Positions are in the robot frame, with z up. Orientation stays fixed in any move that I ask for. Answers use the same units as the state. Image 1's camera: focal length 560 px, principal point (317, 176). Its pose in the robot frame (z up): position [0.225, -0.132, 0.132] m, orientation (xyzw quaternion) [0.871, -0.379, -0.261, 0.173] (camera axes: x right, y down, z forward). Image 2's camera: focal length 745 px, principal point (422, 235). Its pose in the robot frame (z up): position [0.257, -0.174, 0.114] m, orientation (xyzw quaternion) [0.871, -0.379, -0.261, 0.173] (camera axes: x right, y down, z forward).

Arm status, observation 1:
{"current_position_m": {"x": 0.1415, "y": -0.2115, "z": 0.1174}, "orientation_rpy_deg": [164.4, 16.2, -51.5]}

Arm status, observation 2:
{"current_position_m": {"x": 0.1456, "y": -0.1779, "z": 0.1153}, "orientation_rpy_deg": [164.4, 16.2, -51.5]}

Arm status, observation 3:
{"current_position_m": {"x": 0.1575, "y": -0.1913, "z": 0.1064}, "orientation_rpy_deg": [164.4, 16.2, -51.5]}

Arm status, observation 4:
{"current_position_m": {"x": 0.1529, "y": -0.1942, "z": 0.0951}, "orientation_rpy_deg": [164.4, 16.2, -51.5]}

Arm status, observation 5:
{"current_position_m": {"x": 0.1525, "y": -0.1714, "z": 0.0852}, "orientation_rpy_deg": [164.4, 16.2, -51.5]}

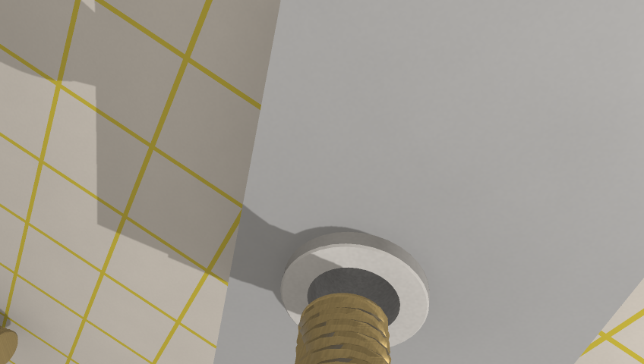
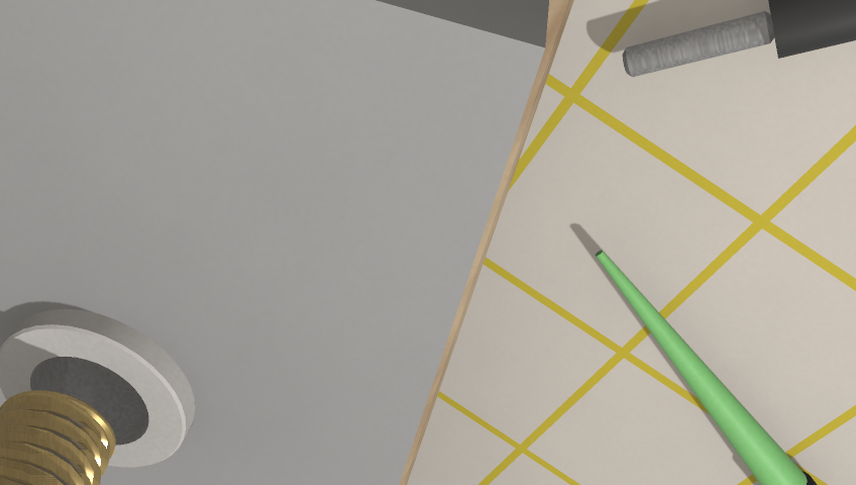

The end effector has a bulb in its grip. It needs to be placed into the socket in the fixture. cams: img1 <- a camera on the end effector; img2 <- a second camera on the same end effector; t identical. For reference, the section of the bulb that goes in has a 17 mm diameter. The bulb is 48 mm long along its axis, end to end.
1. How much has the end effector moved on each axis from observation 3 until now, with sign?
{"x": -0.0050, "y": 0.0199, "z": -0.0212}
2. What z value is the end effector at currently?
0.0852
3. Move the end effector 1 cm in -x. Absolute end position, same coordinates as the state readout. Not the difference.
{"x": 0.1425, "y": -0.1714, "z": 0.0852}
